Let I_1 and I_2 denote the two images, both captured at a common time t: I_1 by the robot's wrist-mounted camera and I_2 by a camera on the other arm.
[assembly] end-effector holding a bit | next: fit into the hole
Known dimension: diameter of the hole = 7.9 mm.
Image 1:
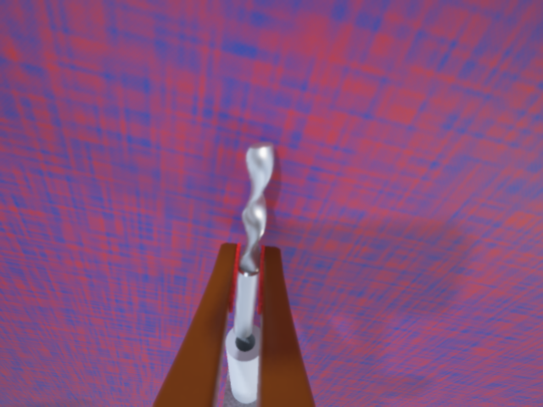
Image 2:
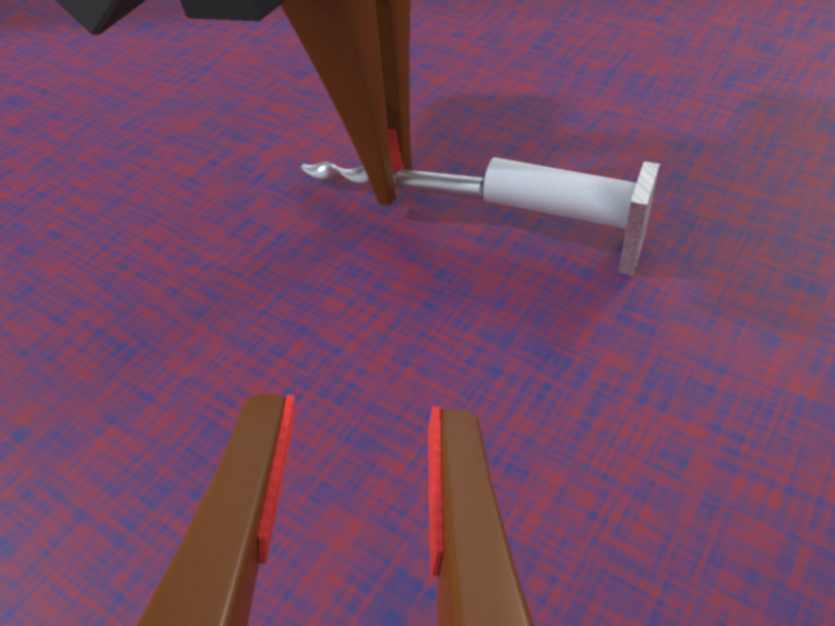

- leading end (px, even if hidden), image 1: (242, 331)
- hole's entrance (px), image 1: (245, 341)
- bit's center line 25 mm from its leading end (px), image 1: (247, 287)
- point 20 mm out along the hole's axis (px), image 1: (244, 315)
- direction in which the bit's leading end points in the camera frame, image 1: [-0.12, 0.83, 0.55]
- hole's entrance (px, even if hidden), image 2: (490, 179)
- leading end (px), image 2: (485, 188)
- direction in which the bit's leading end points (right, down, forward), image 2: [0.88, 0.18, -0.45]
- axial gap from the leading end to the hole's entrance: 1 mm
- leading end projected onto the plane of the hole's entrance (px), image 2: (489, 189)
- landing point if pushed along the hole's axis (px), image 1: (242, 332)
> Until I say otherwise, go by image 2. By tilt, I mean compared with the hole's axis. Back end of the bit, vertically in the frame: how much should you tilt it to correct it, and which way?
4°, up
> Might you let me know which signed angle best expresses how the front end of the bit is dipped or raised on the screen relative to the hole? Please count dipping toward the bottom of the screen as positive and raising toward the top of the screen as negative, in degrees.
-4°
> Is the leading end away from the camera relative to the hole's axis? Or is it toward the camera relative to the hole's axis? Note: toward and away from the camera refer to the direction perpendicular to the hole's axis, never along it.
away
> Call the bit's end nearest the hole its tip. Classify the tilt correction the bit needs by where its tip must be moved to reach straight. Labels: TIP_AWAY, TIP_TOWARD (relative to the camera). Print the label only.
TIP_AWAY
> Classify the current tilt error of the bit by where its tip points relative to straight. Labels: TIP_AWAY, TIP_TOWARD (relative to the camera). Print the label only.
TIP_TOWARD
